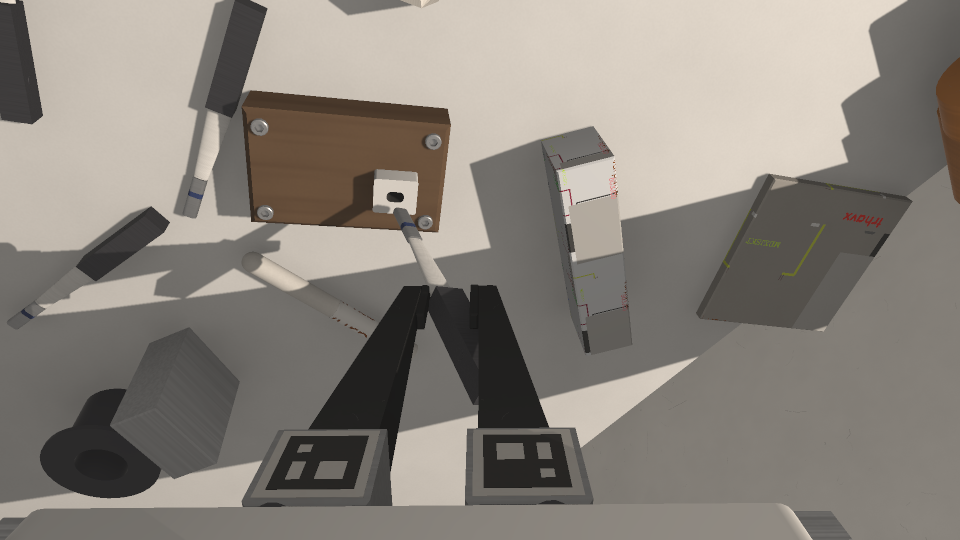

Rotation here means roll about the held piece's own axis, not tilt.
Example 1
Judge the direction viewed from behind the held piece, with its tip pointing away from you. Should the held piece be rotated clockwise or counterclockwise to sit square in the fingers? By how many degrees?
25.9 degrees counterclockwise

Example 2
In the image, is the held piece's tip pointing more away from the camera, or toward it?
away
